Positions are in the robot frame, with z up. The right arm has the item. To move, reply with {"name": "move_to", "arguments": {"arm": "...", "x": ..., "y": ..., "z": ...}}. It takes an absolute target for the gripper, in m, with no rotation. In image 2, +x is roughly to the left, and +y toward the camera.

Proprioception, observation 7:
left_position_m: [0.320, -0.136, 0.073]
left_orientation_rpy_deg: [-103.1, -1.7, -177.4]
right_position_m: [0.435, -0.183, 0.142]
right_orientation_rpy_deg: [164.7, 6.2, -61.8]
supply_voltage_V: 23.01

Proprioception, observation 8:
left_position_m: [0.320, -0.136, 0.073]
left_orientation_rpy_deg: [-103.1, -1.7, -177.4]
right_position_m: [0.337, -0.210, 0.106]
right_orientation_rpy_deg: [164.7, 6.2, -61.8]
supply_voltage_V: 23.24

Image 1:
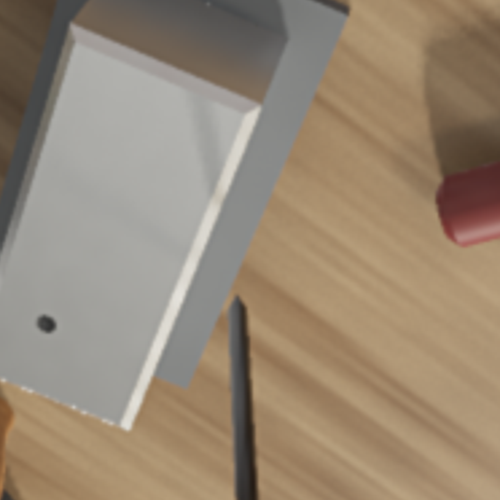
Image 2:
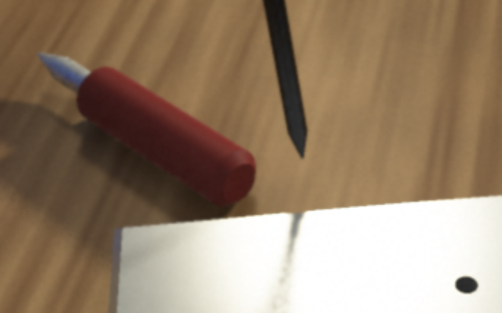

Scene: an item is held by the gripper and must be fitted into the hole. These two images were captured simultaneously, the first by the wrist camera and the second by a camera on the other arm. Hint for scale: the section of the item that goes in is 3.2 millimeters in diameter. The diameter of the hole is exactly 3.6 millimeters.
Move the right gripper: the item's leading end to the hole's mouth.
{"name": "move_to", "arguments": {"arm": "right", "x": 0.311, "y": -0.188, "z": 0.103}}
